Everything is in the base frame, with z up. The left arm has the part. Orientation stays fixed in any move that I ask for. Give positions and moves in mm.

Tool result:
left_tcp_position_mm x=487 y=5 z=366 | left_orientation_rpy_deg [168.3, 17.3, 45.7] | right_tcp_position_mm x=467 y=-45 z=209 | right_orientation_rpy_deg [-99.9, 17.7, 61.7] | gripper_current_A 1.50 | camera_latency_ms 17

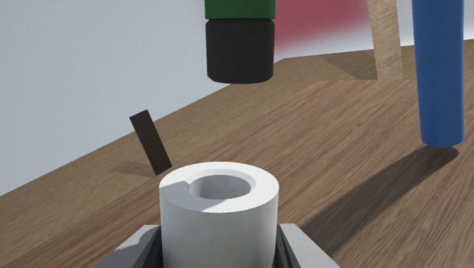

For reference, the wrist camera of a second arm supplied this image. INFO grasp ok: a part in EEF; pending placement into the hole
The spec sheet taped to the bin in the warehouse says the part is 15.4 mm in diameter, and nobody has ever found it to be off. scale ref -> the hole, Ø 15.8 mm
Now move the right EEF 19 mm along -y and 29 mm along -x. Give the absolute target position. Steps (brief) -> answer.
Now at x=467 y=-45 z=209
Move by x=-29 y=-19 z=0
x: 467 - 29 = 438
y: -45 - 19 = -64
z: 209 + 0 = 209
Final answer: x=438 y=-64 z=209

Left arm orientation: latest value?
[168.3, 17.3, 45.7]
